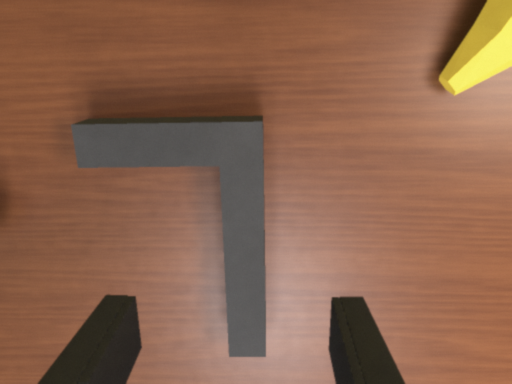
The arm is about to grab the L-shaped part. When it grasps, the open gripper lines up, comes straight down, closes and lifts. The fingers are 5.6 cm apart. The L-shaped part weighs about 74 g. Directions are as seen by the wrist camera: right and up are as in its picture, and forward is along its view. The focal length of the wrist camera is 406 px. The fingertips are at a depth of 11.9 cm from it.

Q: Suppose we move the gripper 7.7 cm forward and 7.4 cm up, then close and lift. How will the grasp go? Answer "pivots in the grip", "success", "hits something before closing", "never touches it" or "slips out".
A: hits something before closing

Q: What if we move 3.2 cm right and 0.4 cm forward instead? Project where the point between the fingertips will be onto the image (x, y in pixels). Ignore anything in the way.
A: [340, 318]

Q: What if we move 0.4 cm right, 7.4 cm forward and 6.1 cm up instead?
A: [250, 143]

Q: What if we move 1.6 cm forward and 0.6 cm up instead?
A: [236, 288]

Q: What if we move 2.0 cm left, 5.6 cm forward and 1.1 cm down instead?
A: [194, 307]

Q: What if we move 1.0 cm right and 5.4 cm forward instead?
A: [264, 281]

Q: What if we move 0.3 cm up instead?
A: [233, 310]
